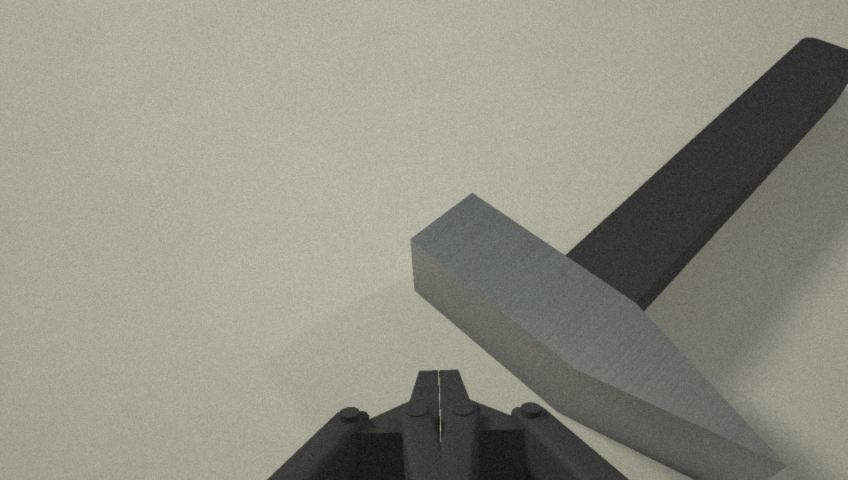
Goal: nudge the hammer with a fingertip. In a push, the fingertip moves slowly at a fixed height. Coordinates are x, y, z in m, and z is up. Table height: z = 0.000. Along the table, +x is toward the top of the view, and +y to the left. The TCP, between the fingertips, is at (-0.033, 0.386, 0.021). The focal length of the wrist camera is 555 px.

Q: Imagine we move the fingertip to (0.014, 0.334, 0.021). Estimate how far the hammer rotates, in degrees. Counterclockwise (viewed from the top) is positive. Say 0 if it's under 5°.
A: 0

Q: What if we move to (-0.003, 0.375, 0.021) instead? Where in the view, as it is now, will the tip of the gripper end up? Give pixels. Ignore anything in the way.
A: (472, 315)

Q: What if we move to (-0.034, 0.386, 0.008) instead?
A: (440, 429)
